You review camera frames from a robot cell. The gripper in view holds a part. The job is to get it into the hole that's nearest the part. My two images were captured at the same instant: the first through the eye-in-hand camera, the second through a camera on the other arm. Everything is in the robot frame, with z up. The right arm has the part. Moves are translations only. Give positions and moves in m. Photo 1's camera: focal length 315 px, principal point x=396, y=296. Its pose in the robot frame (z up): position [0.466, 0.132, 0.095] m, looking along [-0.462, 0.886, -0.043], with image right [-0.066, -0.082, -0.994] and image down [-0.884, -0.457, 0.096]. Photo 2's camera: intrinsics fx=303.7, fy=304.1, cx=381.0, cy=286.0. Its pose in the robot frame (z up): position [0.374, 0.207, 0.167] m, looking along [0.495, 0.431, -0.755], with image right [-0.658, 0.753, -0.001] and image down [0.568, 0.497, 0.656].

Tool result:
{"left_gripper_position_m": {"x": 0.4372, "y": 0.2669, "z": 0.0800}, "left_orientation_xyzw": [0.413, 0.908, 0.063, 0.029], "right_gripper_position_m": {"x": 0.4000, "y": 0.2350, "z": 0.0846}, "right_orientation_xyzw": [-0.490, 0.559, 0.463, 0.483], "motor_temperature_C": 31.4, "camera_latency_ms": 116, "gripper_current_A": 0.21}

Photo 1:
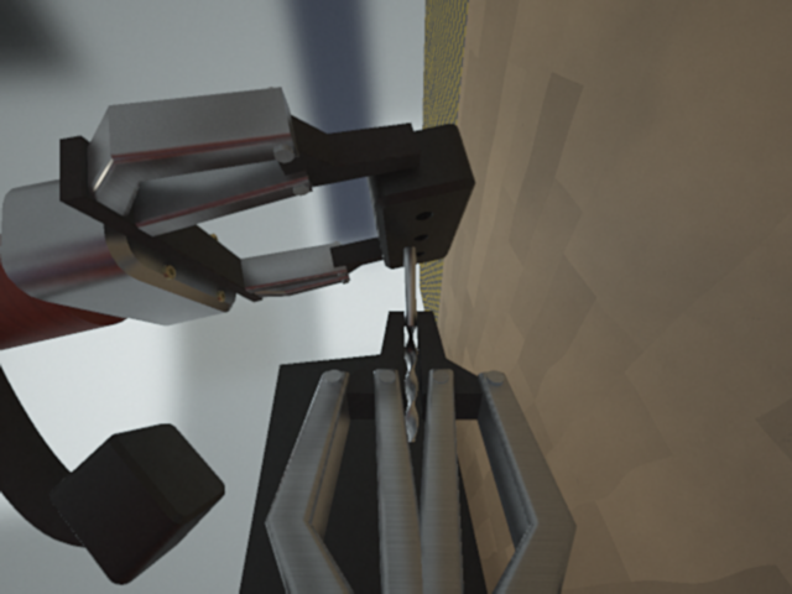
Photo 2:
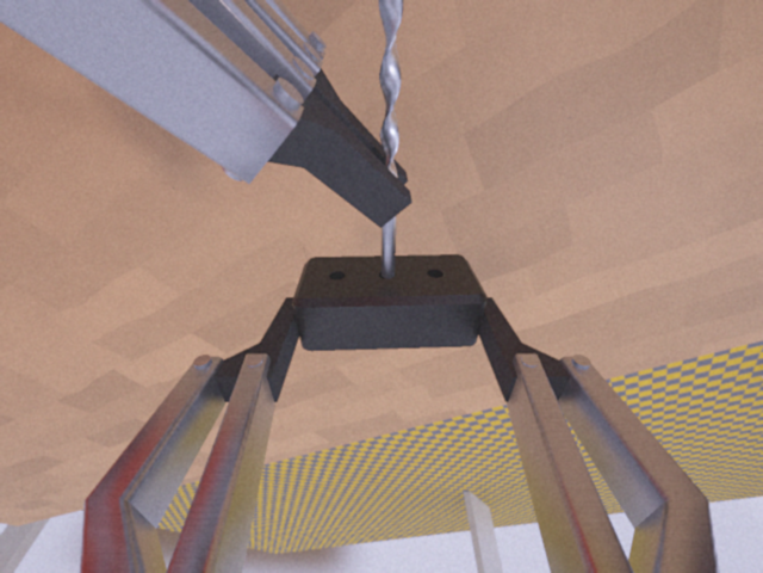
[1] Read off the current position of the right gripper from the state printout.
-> {"x": 0.4000, "y": 0.2350, "z": 0.0846}
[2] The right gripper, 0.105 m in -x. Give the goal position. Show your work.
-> Now at {"x": 0.4000, "y": 0.2350, "z": 0.0846}
Move by {"x": -0.1050, "y": 0.0000, "z": 0.0000}
x: 0.4000 - 0.1050 = 0.2950
y: 0.2350 + 0.0000 = 0.2350
z: 0.0846 + 0.0000 = 0.0846
Answer: {"x": 0.2950, "y": 0.2350, "z": 0.0846}
